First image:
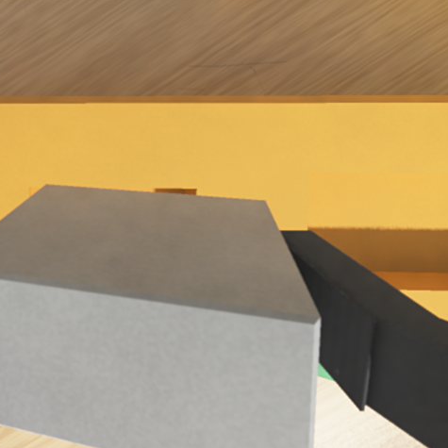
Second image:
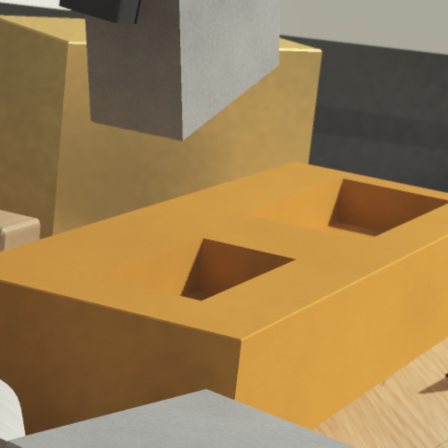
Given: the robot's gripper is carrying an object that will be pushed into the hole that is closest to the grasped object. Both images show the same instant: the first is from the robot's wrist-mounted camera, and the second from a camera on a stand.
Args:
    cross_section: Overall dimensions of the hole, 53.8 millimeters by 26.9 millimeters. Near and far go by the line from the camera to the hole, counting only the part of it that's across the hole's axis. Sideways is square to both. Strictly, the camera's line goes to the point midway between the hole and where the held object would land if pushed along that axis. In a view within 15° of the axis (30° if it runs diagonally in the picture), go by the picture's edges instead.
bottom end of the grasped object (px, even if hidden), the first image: (147, 239)
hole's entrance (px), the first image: (111, 228)
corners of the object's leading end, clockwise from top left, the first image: (49, 186), (261, 202), (258, 299), (49, 271)
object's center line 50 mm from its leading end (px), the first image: (114, 350)
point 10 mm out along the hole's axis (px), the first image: (115, 238)
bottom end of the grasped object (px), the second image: (188, 94)
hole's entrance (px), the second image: (202, 267)
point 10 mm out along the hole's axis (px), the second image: (206, 227)
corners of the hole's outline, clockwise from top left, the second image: (98, 276), (203, 238), (296, 259), (201, 301)
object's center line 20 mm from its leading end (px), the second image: (187, 15)
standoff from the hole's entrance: 40.5 mm
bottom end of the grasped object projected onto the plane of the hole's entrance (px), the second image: (172, 255)
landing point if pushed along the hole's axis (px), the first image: (125, 196)

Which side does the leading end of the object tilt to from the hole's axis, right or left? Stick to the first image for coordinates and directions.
right

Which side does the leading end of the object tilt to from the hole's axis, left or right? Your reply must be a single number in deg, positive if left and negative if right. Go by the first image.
-15

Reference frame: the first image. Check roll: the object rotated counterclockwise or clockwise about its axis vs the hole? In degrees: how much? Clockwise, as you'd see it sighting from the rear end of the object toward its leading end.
0°

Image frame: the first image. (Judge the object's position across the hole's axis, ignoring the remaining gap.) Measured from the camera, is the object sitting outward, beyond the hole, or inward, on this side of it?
Inward

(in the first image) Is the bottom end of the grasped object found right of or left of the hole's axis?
right
